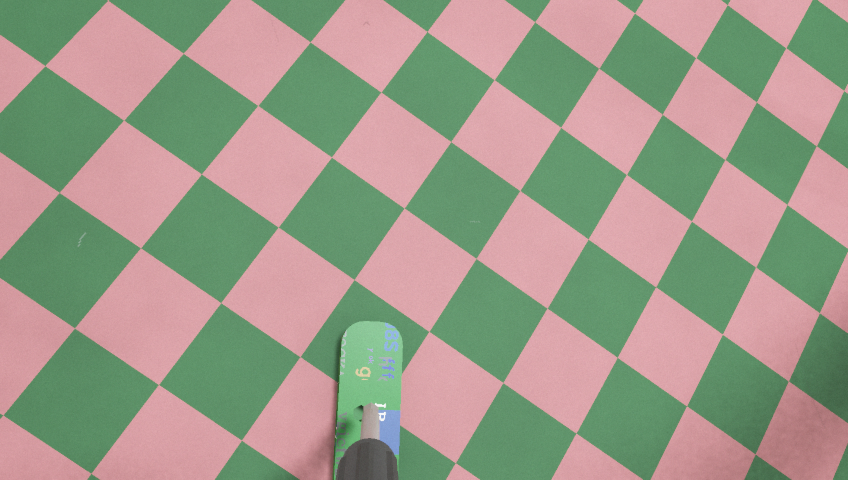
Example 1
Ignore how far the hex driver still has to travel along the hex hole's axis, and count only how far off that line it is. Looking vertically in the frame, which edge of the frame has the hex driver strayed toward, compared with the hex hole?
The top edge

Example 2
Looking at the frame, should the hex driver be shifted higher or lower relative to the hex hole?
Lower

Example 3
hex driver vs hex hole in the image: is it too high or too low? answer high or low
high

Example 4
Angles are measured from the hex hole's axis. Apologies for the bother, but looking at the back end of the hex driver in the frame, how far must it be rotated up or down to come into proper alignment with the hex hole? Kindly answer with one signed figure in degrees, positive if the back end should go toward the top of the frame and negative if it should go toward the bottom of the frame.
+12.4°

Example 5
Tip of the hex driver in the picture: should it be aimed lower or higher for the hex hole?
lower

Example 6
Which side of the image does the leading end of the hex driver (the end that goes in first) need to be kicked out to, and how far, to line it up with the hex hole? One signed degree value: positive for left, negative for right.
7.1°

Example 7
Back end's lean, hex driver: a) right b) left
b
